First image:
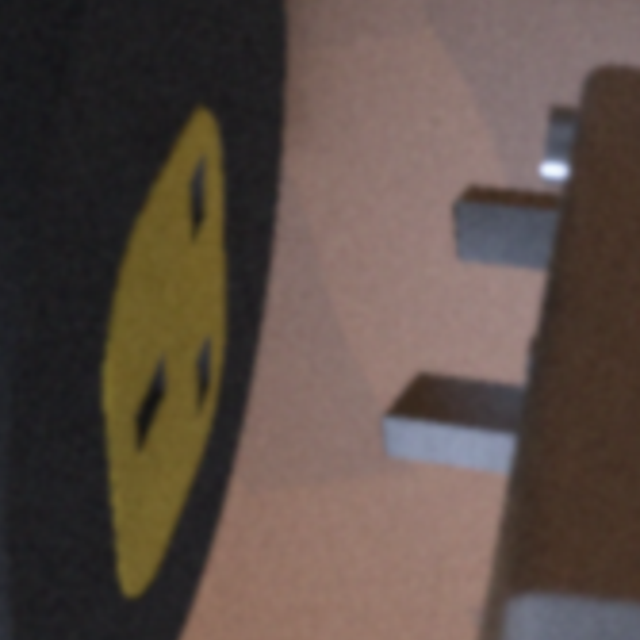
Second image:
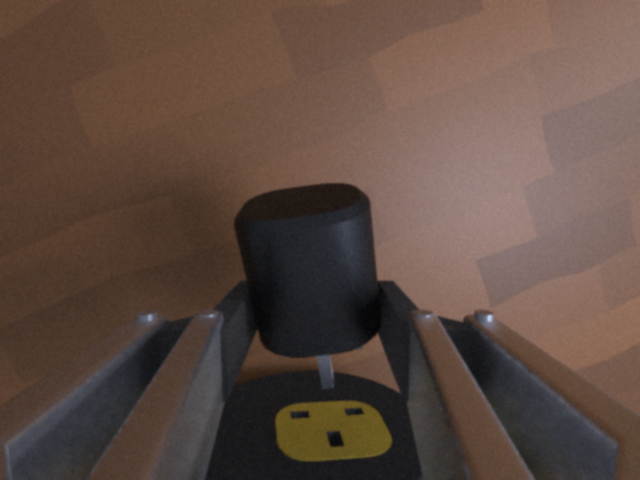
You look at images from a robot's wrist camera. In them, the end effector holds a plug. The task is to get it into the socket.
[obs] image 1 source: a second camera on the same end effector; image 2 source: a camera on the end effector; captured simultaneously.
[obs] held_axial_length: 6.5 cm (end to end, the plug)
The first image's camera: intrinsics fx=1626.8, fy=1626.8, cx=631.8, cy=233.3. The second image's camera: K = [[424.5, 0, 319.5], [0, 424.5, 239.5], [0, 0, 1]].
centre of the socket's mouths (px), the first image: [174, 351]
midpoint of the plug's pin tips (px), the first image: [430, 370]
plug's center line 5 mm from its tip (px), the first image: [480, 377]
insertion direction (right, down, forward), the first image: [-0.99, -0.13, -0.03]
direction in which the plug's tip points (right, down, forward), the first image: [-0.96, -0.10, 0.26]
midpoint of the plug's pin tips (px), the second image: [327, 367]
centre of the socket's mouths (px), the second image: [331, 426]
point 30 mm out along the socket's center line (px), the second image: [333, 351]
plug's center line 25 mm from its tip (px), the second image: [318, 309]
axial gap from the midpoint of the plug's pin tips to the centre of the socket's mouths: 24.3 mm
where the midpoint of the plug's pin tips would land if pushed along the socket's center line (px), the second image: [325, 428]
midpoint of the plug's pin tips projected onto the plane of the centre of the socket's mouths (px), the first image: [170, 336]
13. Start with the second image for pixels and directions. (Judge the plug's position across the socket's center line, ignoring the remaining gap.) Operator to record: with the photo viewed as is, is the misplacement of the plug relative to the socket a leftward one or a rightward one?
Leftward
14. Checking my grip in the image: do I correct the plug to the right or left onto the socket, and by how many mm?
Right, 2.2 mm
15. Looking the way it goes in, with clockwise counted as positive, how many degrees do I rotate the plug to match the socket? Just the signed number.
-9
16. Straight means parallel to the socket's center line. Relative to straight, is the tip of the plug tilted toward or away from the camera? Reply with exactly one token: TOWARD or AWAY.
AWAY
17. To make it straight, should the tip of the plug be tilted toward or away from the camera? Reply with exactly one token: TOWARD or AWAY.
TOWARD
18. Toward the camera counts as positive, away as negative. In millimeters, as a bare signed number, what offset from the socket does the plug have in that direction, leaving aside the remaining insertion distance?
1.3
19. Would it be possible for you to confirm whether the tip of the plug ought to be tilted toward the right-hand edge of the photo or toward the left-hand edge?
It ought to be tilted toward the left-hand edge.
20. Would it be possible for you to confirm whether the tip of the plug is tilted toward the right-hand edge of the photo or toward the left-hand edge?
It is tilted toward the right-hand edge.
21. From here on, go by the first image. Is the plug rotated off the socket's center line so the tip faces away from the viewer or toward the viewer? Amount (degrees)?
away, 17°
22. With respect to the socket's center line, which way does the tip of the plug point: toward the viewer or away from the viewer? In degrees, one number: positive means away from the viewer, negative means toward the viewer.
17
